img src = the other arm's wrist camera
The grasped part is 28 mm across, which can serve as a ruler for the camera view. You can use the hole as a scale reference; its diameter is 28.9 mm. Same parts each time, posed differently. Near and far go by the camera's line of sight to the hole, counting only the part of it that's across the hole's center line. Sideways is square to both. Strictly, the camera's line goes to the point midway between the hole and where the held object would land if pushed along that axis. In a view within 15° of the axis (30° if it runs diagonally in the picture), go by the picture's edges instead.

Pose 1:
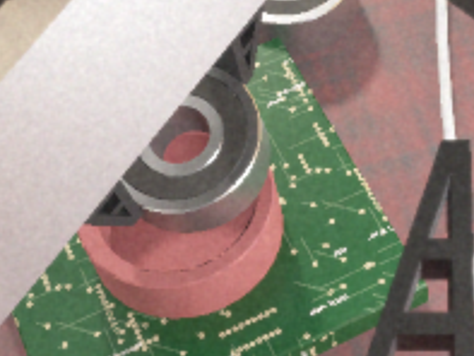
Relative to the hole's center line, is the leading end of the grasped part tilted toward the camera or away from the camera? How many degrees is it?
Away, 10.4°
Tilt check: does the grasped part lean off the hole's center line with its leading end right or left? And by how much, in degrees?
Right, 4.8°

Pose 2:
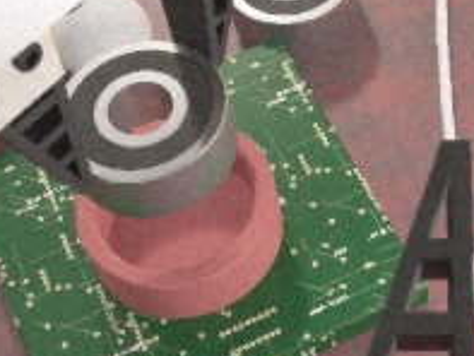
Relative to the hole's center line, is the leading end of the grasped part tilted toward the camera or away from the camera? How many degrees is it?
Toward, 0.2°
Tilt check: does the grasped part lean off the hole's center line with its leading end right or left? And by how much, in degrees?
0.0°

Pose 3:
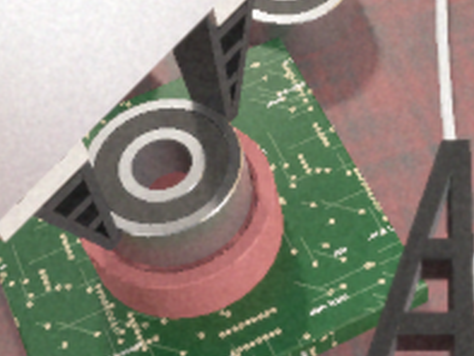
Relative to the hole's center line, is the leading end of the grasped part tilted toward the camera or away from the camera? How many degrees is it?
0.0°
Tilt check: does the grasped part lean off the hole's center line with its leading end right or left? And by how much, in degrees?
0.0°
